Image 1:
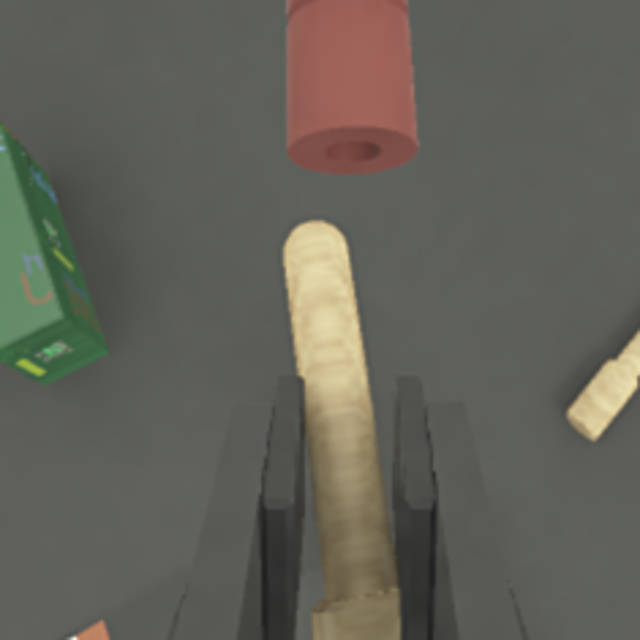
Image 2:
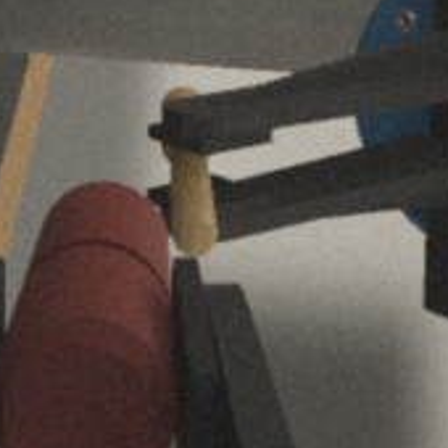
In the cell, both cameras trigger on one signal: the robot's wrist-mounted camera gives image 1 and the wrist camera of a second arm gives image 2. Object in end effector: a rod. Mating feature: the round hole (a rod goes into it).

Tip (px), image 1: [311, 223]
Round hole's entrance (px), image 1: [352, 152]
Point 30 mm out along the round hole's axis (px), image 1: [363, 449]
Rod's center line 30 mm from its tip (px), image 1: [363, 597]
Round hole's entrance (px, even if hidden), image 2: [103, 244]
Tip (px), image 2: [195, 245]
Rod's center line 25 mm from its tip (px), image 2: [188, 159]
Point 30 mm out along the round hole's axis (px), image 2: [115, 161]
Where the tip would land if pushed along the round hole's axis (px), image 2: [200, 286]
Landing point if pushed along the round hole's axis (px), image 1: [310, 113]

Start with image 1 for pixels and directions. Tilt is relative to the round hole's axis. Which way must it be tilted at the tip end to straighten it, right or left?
right

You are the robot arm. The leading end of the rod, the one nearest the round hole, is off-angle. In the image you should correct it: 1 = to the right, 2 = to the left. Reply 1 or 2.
1

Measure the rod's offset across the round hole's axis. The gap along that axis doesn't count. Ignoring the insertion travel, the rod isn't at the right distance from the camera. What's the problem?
It's too close to the camera.
